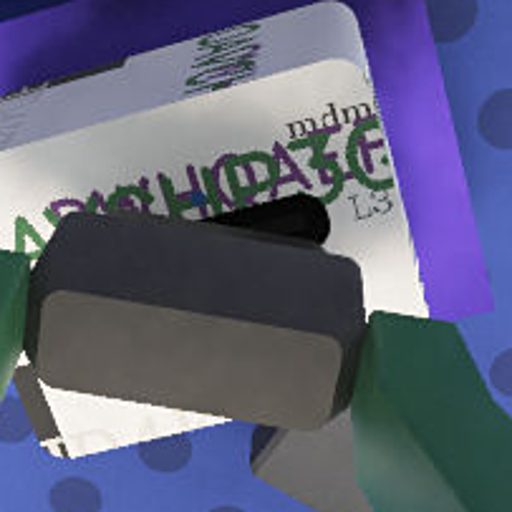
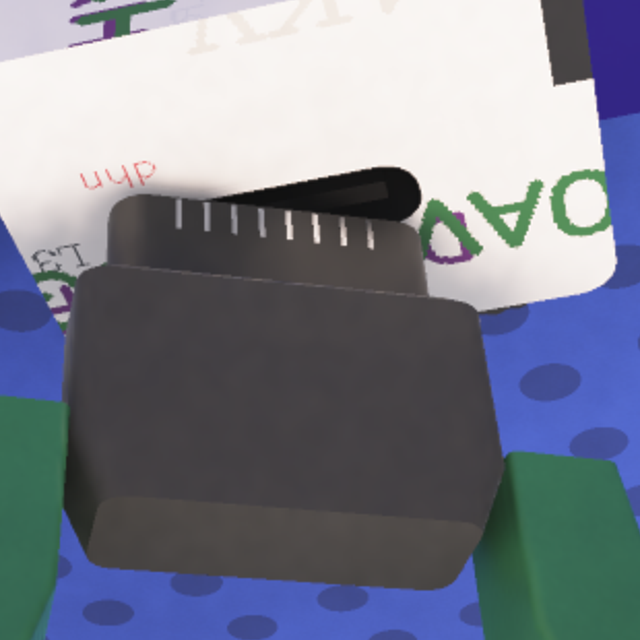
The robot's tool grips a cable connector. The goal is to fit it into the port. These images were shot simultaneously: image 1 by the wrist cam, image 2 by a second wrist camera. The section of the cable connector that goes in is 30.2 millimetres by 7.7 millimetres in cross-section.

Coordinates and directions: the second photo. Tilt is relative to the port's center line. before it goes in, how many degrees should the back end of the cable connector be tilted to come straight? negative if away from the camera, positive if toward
+2.3°

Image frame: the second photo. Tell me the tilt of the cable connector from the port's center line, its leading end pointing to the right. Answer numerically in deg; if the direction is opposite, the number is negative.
-0.6

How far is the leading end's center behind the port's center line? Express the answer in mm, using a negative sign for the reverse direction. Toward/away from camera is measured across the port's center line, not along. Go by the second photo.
0.0

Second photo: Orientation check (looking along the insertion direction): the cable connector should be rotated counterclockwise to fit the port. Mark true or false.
True

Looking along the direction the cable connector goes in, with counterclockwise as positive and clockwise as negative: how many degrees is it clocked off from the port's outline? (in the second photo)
-25.6°
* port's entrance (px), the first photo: (213, 246)
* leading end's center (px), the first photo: (212, 251)
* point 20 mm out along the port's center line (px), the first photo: (203, 311)
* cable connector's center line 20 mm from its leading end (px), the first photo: (198, 312)
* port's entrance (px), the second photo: (263, 218)
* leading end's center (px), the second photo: (265, 232)
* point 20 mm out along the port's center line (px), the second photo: (271, 385)
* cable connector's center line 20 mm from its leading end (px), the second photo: (275, 407)
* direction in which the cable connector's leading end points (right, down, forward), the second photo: [-0.03, -0.73, 0.68]
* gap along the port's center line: 1.9 mm
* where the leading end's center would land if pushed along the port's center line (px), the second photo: (265, 218)
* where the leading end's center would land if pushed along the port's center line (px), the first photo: (213, 246)
